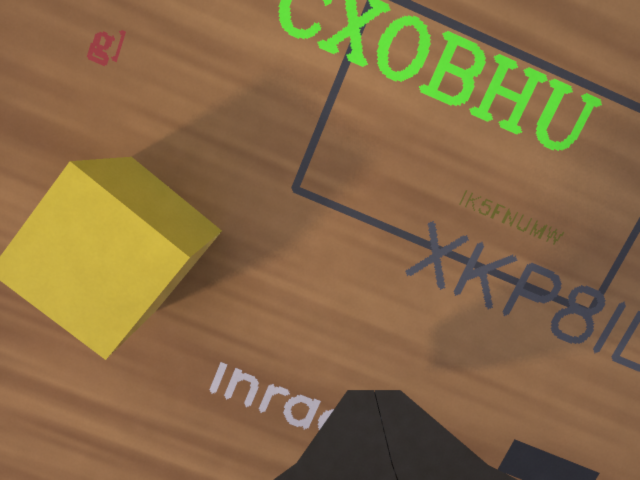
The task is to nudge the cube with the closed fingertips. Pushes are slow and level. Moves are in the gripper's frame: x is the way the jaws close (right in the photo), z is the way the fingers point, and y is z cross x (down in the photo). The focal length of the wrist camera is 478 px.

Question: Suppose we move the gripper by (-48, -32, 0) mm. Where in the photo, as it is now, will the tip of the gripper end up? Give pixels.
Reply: (152, 275)

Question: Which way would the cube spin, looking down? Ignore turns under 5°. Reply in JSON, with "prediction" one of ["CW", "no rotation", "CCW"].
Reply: {"prediction": "no rotation"}
